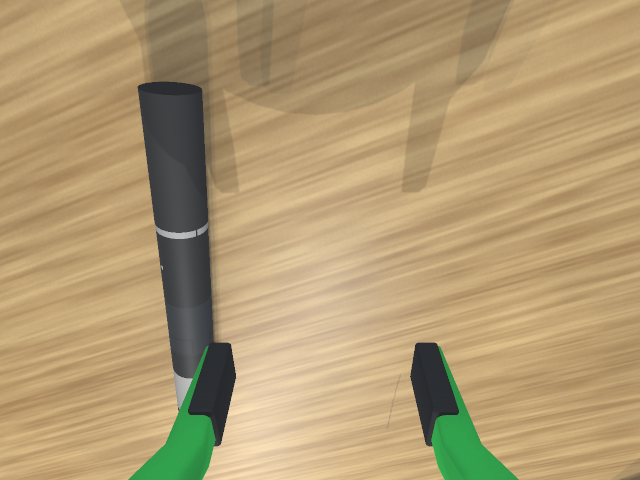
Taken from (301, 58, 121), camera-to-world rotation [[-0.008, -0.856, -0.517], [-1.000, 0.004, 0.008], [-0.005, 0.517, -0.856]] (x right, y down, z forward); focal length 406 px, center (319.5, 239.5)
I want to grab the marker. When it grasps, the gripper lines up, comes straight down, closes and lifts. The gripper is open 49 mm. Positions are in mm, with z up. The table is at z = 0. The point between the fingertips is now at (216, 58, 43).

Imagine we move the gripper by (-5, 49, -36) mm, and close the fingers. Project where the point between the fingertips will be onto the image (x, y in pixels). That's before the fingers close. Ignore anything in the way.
(185, 291)

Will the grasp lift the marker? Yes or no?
Yes

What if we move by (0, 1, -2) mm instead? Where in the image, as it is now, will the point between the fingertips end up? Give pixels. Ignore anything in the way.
(319, 353)

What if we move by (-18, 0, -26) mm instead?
(323, 339)
